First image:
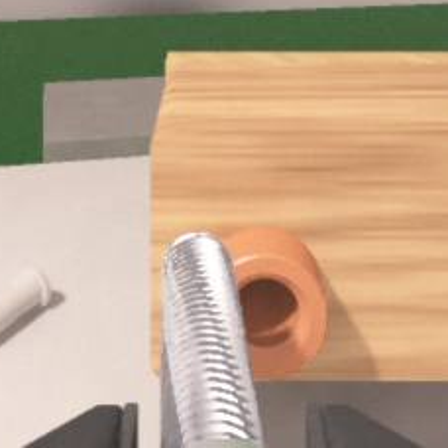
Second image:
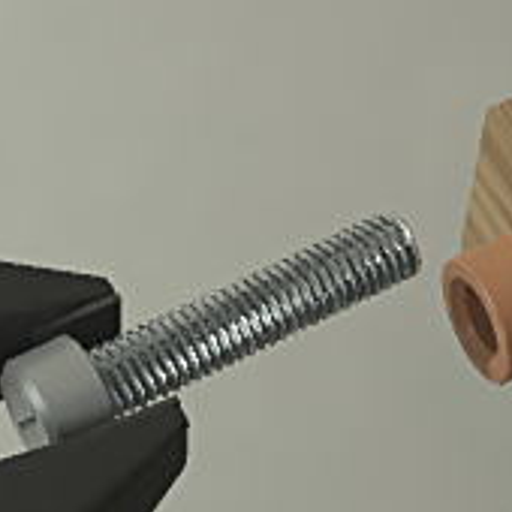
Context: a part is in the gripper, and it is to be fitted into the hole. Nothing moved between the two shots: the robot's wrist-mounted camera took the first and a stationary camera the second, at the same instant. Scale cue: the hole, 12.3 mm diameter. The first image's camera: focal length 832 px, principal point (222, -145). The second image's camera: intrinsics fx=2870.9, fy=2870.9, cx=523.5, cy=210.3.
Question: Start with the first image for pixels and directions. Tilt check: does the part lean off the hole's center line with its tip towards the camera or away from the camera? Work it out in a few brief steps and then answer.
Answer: If it were straight, the part would be seen about 26° from end-on
It's seen about 25° from end-on
Its back end leans 26 - 25 = 1° towards the camera, so its tip points away from the camera
Final answer: Away

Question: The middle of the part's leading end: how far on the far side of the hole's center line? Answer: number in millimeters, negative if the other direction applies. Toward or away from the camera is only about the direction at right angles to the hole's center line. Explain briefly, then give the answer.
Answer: The first image: tip at (196, 267), hole at (265, 318)
The second image: tip at (402, 242), hole at (474, 322)
Let g be the gap along the axis, d the offset away from the first image's camera, and s the offset to the right in the first image
s ≈ -11.5 mm
In the first image it looks -8.3 mm out along the axis: 0.49 g + 0.87 d + 0.06 s = -8.3
In the second image it looks 5.5 mm out along the axis: 0.94 g + 0.3 d - 0.15 s = 5.5
Solving: g = 8.3 mm, d = -13.4 mm
Final answer: -13.4

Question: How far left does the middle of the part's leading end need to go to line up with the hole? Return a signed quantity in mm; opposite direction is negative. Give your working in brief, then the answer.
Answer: Tip at (196, 267), hole at (265, 318)
Gap along the axis ≈ 8.2 mm
Pushed straight in, it lands at (198, 243)
Its miss has a component of 65.5 px left
Scale that way ≈ 5.72 px/mm
Offset = 65.5 / 5.72 = 11.5 mm
Final answer: -11.5

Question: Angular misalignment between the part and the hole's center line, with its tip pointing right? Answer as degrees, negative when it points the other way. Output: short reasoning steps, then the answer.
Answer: Tip at (196, 267)
30 mm back along its center line: (206, 374)
If it were straight, that would be at (189, 381)
The difference has a component of 16.3 px right
At about 7.75 px/mm, that's 16.3 / 7.75 = 2.1 mm
Its back end leans asin(2.1 / 30) = 4° that way, so its tip points left
Final answer: -4
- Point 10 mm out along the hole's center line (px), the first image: (268, 352)
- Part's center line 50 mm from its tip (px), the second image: (126, 373)
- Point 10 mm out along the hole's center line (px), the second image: (420, 345)
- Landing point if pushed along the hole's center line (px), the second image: (446, 223)
